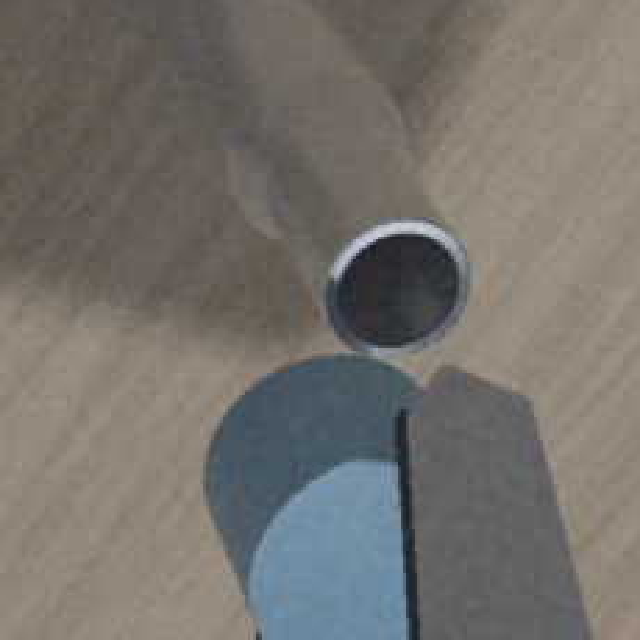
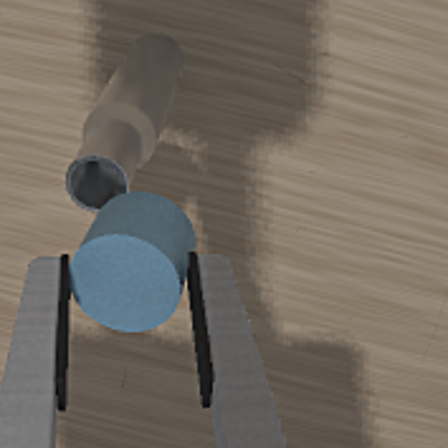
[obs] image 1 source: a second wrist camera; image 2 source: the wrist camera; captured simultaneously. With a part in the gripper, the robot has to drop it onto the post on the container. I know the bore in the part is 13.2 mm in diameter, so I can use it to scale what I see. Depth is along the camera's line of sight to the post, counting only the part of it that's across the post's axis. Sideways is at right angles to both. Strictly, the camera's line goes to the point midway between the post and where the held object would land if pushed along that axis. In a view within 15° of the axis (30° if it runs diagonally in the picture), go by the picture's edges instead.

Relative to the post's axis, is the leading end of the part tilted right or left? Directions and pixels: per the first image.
left
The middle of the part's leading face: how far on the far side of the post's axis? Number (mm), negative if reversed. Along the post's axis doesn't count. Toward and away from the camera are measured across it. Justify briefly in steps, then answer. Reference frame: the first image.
The first image: leading end at (325, 466), post at (398, 291)
The second image: leading end at (144, 237), post at (96, 184)
Let g be the gap along the axis, d the offset away from the first image's camera, and s the offset to the right in the first image
s ≈ -10.8 mm
In the first image it looks 7.9 mm out along the axis: 0.52 g + 0.85 d + 0.06 s = 7.9
In the second image it looks 4.7 mm out along the axis: 0.45 g - 0.86 d - 0.24 s = 4.7
Solving: g = 11.0 mm, d = 3.3 mm
=> 3.3
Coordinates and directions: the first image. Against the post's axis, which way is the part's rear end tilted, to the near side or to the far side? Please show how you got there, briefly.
Leading end at (325, 466)
10 mm back along its center line: (362, 534)
If it were straight, that would be at (361, 543)
The difference has a component of 7.2 px to the near side
At about 11.75 px/mm, that's 7.2 / 11.75 = 0.6 mm
Its rear end leans asin(0.6 / 10) = 3° that way, so its leading end points to the far side
=> near side
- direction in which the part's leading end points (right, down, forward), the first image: [-0.25, -0.49, 0.84]
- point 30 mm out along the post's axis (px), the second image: (57, 266)
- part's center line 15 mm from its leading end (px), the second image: (124, 283)
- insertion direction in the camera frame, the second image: [0.17, -0.49, 0.85]
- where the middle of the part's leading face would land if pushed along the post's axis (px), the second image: (152, 209)
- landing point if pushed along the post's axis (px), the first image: (290, 391)
